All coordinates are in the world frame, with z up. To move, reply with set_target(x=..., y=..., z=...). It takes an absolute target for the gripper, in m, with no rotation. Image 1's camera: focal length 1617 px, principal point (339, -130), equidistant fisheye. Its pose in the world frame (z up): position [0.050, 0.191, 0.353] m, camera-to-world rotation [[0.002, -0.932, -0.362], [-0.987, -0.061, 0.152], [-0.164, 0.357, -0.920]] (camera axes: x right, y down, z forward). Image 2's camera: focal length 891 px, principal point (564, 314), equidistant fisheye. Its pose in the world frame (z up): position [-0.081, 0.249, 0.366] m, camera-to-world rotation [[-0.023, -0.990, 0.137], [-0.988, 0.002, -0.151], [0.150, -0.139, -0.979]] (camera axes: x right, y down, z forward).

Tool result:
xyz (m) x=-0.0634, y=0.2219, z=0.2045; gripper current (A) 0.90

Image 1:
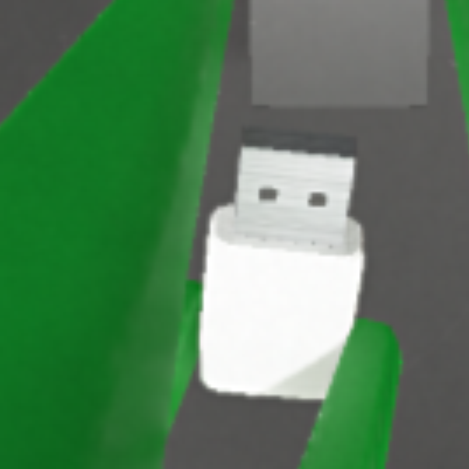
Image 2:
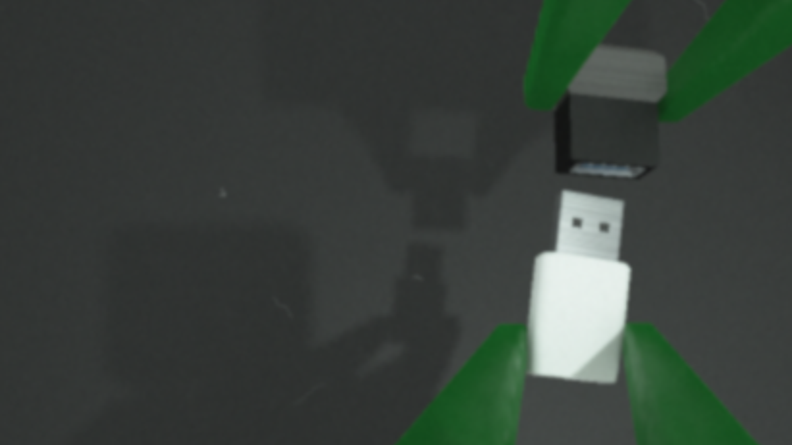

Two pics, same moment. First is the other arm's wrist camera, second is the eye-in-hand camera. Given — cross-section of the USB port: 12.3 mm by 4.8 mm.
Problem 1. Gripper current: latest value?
0.90 A
